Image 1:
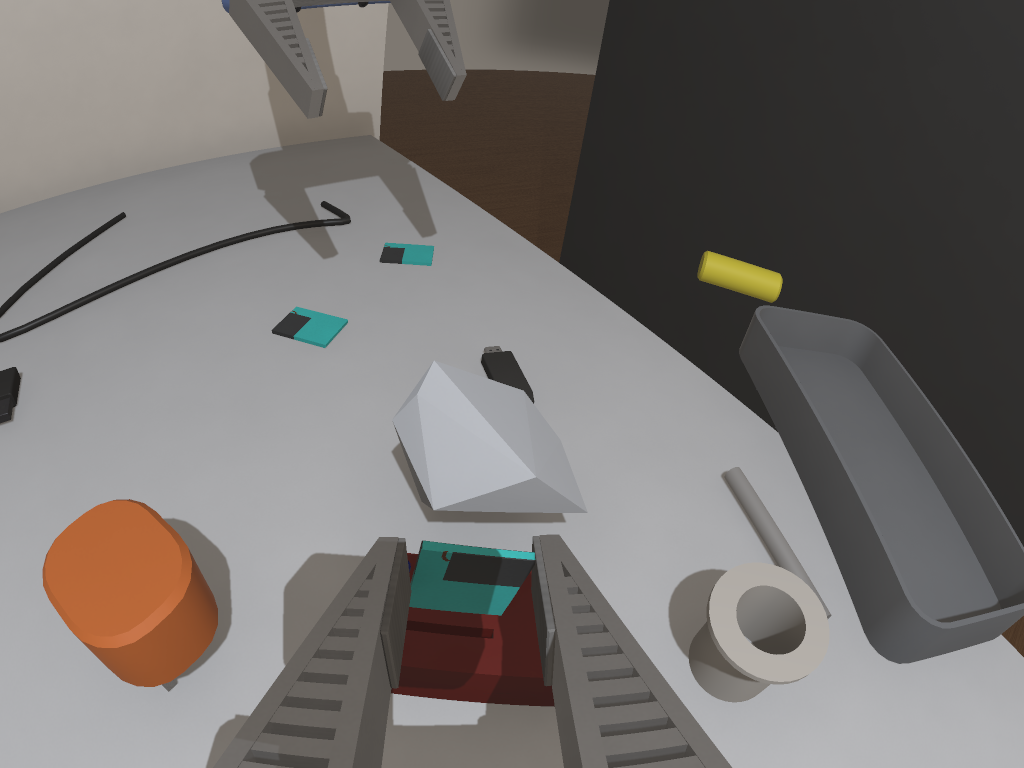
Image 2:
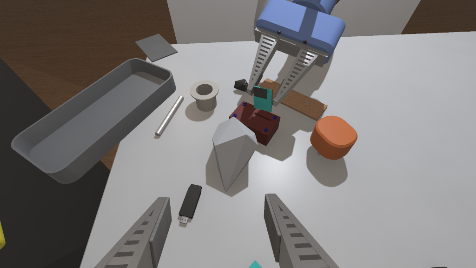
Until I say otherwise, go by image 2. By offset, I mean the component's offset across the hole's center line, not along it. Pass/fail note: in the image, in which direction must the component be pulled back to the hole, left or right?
Right

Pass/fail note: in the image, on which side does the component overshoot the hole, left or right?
Left

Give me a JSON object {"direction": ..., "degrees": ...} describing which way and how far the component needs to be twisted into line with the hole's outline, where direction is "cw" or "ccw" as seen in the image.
{"direction": "cw", "degrees": 4}

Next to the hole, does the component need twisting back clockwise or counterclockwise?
clockwise

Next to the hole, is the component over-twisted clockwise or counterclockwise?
counterclockwise

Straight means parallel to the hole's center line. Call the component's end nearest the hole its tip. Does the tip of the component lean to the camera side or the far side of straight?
It leans to the camera side, by 8°.

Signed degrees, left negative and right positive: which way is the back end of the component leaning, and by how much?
-4°

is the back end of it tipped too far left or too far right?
left

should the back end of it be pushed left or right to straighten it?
right
